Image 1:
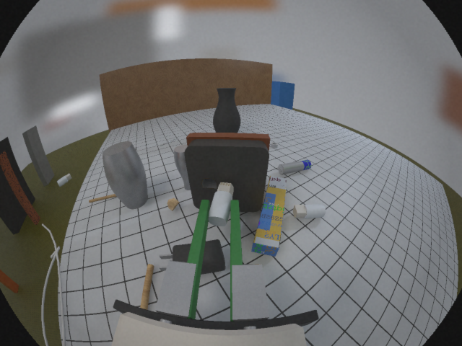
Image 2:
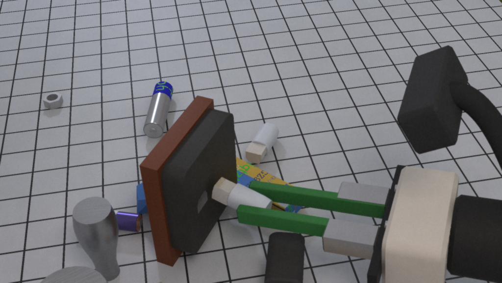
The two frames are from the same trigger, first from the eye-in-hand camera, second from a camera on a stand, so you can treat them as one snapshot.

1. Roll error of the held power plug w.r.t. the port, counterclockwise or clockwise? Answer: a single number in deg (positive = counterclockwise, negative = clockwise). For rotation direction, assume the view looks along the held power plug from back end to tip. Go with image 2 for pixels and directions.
0
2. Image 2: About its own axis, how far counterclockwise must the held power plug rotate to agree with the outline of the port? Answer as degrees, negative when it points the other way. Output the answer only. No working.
0
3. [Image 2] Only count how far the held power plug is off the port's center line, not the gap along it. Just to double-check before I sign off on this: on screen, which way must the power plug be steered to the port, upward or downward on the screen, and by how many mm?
Downward, 13 mm
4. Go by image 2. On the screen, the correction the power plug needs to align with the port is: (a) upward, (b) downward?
(b) downward
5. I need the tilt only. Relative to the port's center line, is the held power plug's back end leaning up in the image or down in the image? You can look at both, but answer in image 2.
Down
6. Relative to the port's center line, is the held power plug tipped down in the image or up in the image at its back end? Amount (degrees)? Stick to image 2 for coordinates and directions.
Down, 10°
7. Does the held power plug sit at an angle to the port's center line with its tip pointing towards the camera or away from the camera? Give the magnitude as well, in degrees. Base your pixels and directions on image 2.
Towards, 3°
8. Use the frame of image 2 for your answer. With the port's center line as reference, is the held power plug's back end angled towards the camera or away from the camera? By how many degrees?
Away, 3°
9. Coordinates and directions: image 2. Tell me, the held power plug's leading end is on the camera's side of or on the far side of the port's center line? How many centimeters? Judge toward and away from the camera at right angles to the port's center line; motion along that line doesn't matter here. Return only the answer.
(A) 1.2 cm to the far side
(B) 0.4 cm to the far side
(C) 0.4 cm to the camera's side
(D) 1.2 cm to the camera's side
A
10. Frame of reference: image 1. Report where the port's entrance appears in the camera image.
(209,183)
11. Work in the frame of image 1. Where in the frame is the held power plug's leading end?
(226,186)
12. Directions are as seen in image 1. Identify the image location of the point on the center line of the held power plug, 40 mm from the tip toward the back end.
(217,220)
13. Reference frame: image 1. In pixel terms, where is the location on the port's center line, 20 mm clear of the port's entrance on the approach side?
(205,196)
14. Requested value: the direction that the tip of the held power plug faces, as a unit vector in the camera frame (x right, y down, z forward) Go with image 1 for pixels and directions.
[0.16, -0.65, 0.74]
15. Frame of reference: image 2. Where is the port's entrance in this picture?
(202,200)
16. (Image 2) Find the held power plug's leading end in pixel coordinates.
(217,186)
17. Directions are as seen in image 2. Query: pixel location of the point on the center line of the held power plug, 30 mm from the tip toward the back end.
(253,204)
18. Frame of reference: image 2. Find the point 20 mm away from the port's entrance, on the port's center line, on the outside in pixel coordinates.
(228,208)
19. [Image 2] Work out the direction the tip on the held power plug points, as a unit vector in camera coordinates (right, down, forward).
[-0.87, -0.40, 0.29]
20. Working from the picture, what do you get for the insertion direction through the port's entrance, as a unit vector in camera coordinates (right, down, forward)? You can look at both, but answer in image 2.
[-0.92, -0.24, 0.32]
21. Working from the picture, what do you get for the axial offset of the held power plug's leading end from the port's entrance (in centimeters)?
0.3 cm
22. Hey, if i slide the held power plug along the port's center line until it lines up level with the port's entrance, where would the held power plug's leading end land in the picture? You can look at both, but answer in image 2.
(213,185)
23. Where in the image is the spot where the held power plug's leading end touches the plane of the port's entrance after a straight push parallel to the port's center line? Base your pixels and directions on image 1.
(226,184)
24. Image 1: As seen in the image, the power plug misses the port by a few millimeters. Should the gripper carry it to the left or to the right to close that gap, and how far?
To the left, 17 mm
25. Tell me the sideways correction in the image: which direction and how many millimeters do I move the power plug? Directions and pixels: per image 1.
Left, 17 mm
